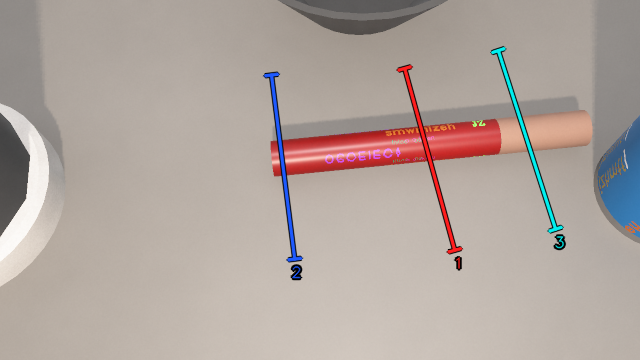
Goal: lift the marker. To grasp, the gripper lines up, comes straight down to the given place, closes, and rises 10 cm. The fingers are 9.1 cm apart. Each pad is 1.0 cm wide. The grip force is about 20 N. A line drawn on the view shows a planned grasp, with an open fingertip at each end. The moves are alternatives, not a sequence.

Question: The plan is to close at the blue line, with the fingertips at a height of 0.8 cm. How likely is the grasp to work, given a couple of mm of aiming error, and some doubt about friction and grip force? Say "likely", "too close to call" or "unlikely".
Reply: likely

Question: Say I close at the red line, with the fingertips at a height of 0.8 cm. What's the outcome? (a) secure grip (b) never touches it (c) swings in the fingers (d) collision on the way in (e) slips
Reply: d
